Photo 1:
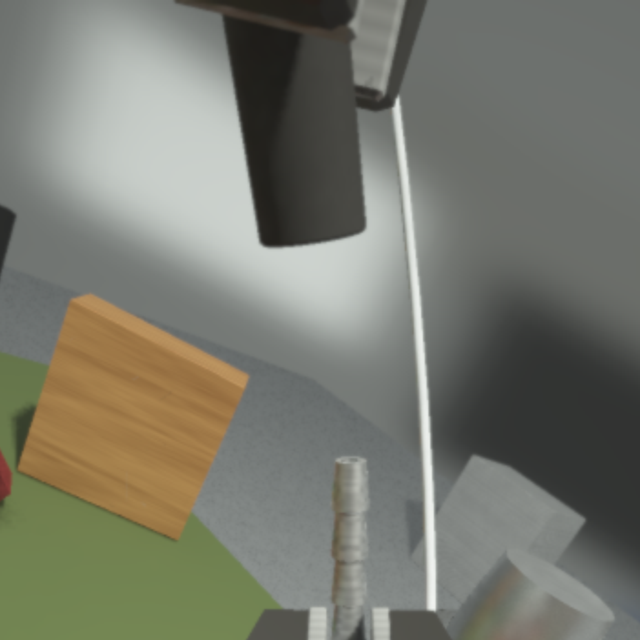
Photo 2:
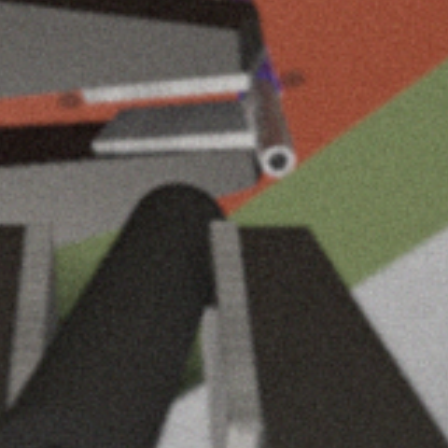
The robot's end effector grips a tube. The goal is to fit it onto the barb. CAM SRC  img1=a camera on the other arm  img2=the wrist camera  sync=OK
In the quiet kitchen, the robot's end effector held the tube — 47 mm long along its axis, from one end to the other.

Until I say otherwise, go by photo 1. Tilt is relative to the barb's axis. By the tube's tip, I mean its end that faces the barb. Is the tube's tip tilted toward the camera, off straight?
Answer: No.
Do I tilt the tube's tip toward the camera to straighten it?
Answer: Yes.
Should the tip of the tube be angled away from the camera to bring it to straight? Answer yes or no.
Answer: no
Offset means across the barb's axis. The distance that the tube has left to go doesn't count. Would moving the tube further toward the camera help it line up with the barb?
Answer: No
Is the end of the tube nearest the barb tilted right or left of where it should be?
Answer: right
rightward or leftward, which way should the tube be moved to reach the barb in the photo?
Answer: rightward
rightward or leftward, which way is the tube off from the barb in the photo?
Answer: leftward
